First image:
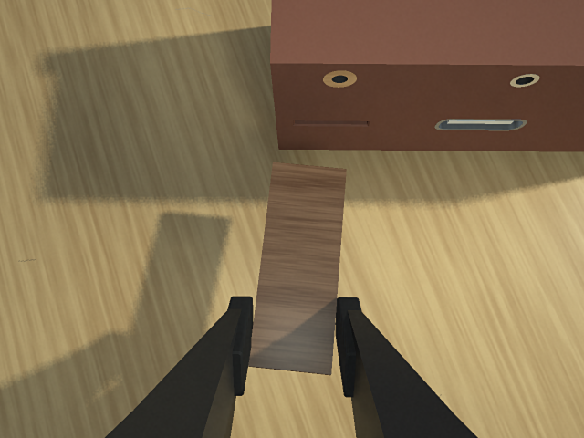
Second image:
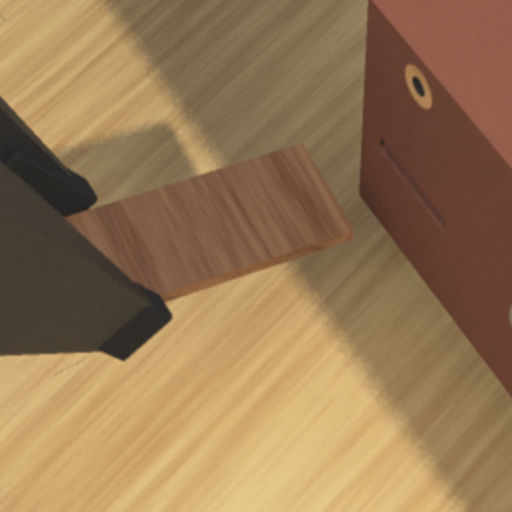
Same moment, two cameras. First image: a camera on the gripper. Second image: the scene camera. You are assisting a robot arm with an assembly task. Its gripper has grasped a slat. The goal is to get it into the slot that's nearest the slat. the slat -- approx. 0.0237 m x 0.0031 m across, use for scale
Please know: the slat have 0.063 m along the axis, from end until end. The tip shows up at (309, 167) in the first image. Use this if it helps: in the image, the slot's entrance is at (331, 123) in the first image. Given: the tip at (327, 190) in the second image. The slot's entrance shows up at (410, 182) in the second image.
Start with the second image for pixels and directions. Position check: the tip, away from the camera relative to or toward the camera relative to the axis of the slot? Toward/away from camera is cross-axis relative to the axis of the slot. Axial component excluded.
Away
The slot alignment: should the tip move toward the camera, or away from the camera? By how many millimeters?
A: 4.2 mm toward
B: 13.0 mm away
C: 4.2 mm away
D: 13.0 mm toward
A
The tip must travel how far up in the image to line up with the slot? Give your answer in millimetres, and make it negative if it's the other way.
-5.6
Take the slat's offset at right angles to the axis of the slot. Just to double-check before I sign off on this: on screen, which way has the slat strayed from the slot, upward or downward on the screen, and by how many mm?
Upward, 5.6 mm
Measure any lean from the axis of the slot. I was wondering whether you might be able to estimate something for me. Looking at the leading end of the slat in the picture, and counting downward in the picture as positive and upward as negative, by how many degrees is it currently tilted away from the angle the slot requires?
+7°
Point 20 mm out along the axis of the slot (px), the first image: (331, 182)
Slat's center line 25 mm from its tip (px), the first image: (302, 242)
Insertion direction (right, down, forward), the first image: [0.01, -0.98, 0.20]
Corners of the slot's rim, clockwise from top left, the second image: (378, 136), (444, 220), (443, 230), (377, 146)
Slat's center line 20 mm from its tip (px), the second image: (234, 220)
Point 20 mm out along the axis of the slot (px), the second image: (322, 224)
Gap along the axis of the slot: 14.7 mm
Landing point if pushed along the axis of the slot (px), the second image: (391, 160)
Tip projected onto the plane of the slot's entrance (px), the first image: (309, 124)
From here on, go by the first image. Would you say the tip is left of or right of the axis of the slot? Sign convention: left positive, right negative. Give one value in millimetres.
+7.0
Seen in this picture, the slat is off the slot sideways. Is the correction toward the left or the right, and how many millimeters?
Toward the right, 7.0 mm
